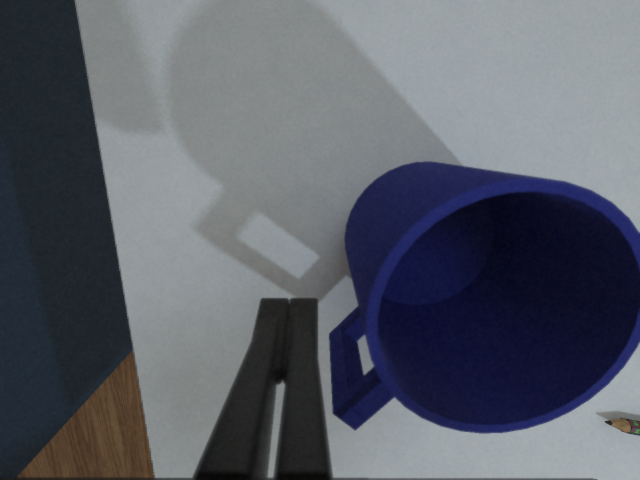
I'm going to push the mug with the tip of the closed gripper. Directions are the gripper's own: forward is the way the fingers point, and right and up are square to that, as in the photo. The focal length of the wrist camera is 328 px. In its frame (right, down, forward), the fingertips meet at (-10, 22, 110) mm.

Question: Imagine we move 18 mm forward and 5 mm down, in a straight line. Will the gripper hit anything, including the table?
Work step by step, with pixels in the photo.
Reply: Path of the gripper's tip: (289, 305) to (294, 282)
Height above the table: 78 mm to 59 mm
Nothing is in the way.
Answer: No.

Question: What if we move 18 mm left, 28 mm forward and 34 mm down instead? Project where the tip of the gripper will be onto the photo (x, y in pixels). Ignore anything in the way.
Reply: (259, 316)

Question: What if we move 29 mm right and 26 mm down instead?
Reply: (371, 356)
